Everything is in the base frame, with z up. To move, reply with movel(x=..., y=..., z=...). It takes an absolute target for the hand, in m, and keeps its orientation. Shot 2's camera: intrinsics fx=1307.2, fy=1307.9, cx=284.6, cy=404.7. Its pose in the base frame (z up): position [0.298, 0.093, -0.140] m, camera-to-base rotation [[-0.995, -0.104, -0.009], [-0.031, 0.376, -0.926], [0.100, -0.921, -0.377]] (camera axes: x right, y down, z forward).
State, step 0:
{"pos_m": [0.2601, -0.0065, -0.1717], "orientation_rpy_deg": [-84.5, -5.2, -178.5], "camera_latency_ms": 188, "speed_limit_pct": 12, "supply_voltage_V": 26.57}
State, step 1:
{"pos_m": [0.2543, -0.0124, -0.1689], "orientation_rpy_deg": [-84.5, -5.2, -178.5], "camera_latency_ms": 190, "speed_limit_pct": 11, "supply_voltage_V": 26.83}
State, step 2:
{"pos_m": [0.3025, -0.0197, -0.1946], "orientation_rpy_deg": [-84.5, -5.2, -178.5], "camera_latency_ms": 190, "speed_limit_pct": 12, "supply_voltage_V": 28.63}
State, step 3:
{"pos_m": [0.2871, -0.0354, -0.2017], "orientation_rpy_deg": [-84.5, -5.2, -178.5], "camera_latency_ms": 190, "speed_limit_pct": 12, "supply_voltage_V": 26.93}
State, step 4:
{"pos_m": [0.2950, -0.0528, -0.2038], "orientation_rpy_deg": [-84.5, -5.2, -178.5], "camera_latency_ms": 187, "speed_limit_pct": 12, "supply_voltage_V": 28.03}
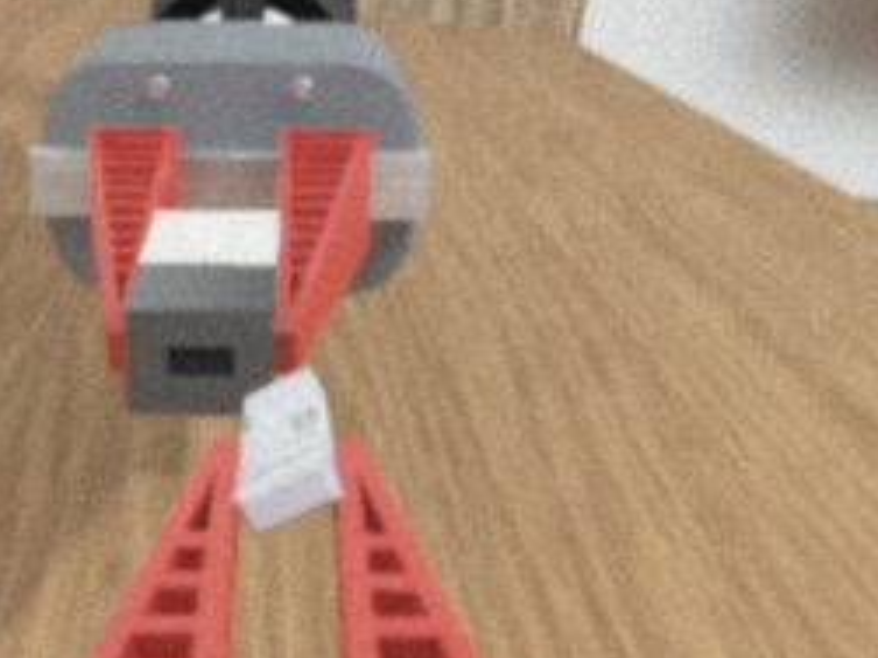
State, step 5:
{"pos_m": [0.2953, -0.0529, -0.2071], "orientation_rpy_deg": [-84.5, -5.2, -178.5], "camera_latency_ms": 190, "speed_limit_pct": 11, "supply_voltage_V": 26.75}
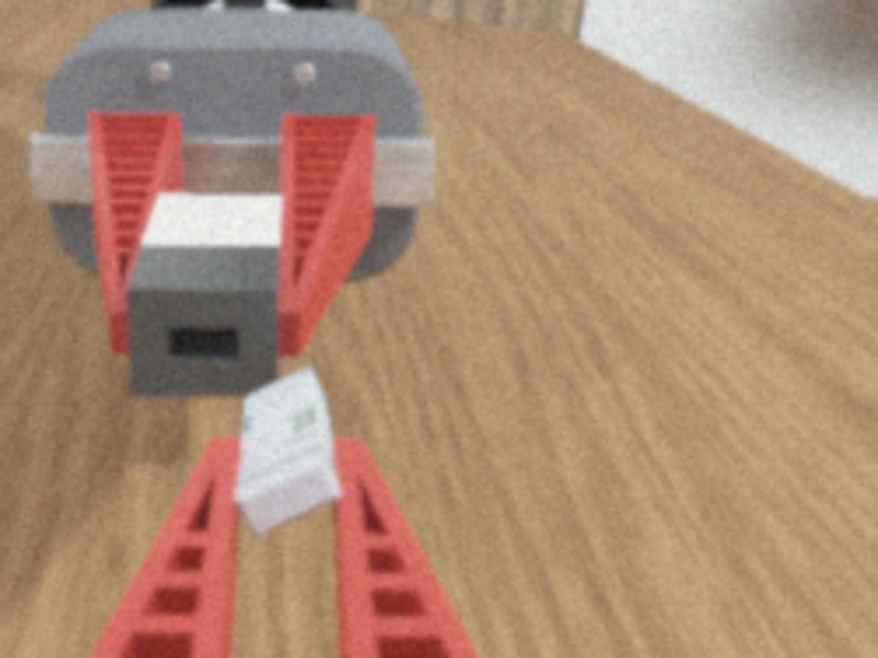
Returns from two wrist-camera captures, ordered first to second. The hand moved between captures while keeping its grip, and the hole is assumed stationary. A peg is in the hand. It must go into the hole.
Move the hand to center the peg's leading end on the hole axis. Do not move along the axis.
movel(x=0.3087, y=-0.0524, z=-0.2043)
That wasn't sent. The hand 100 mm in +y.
movel(x=0.2953, y=0.0471, z=-0.2071)
